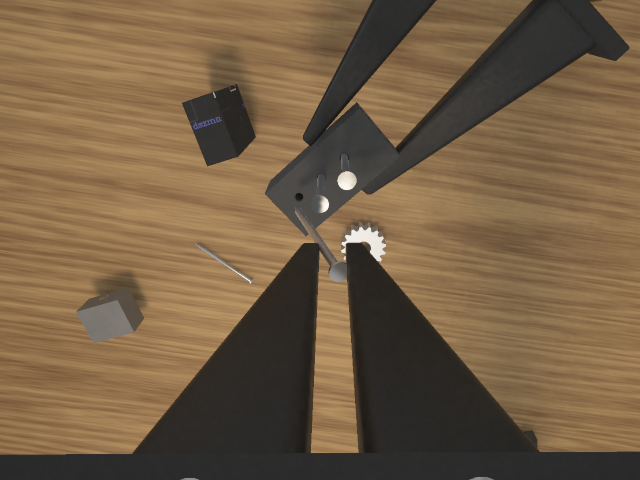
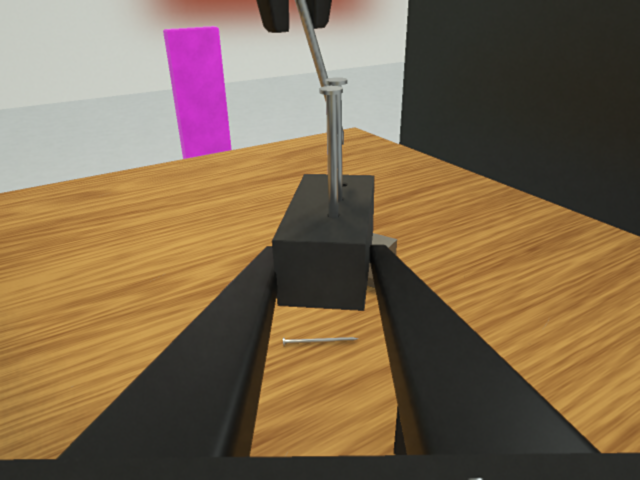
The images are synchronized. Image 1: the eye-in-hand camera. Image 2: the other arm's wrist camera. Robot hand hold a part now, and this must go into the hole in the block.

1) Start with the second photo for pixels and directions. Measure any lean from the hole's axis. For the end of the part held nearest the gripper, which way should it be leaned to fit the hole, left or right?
right
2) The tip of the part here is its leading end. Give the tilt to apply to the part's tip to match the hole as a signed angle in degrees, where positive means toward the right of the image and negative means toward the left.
-14.8°
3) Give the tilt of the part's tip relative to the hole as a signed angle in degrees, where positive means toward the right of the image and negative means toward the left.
+14.8°
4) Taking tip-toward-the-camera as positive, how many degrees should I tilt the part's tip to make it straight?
9.1 degrees
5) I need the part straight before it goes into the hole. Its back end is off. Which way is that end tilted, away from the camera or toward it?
Toward the camera.
